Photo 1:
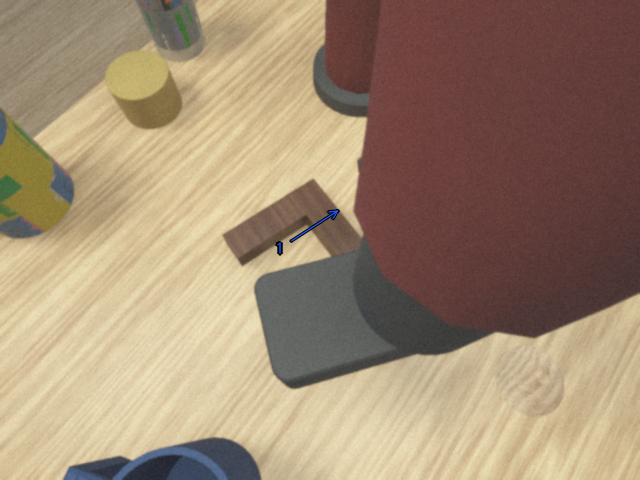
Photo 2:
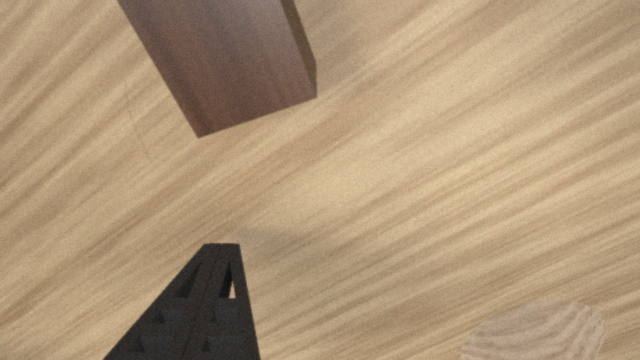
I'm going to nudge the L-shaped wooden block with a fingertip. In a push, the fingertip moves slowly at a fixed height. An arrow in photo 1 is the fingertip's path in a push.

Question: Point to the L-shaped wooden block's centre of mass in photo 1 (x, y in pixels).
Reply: [308, 233]
